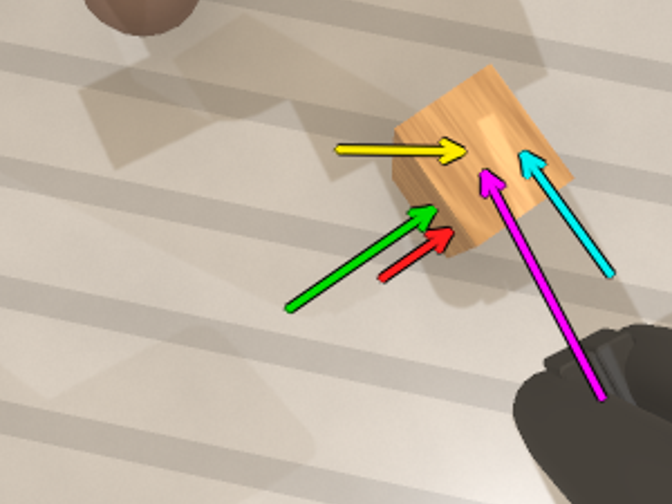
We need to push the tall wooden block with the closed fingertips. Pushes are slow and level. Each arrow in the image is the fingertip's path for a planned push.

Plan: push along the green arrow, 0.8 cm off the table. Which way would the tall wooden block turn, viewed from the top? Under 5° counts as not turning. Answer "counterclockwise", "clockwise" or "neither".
neither
